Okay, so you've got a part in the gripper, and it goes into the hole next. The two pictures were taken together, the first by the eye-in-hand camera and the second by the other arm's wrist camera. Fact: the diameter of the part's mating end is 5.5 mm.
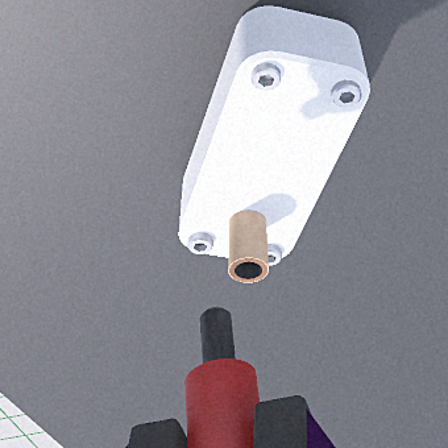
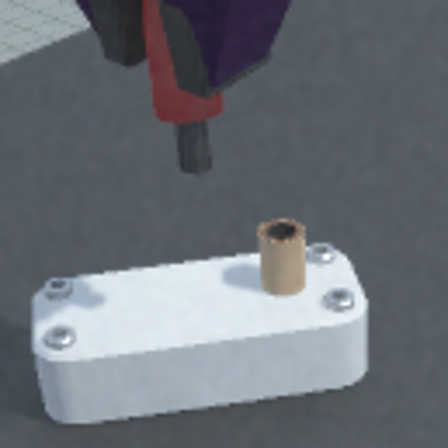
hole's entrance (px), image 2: [281, 231]
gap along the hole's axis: 20.4 mm
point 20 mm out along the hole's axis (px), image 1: [249, 367]
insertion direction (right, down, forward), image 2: [0.04, 0.84, 0.54]
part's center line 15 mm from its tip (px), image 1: [222, 405]
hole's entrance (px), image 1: [248, 270]
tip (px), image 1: [215, 313]
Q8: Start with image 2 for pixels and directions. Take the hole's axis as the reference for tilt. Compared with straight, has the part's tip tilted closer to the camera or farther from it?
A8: Closer to the camera.
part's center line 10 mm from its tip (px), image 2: [190, 116]
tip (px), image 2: [196, 171]
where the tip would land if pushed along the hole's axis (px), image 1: [217, 214]
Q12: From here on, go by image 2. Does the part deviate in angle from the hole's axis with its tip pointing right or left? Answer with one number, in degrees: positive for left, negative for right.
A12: -2
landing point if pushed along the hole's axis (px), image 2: [205, 272]
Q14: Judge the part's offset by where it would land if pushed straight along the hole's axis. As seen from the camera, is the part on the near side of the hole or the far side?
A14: near
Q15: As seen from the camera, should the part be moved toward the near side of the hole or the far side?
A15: far
